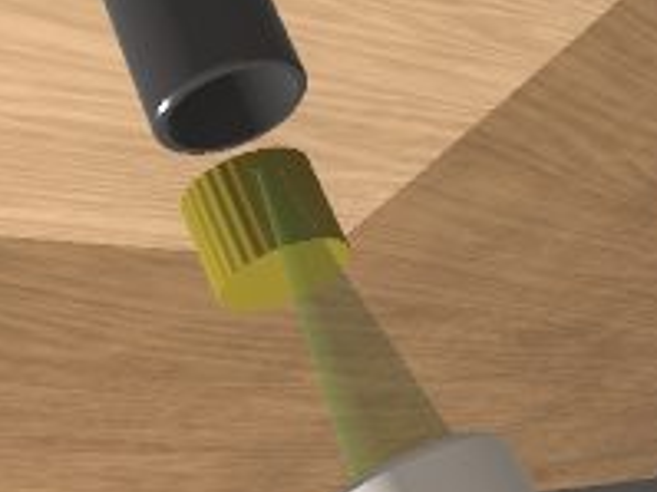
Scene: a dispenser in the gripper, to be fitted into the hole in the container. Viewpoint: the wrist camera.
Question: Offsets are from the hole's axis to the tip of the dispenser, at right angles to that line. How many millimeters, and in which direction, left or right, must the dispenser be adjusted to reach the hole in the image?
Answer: 1 mm, left

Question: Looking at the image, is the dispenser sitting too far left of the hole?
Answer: No

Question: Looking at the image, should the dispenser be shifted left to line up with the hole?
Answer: Yes
